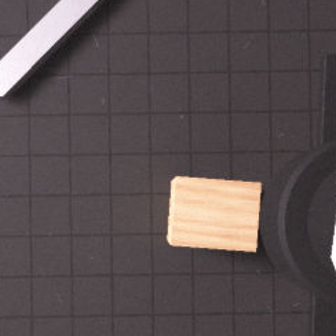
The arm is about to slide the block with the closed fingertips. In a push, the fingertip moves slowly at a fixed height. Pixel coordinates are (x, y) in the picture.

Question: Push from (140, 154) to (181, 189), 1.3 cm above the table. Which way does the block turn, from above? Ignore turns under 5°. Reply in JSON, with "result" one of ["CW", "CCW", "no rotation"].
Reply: {"result": "no rotation"}
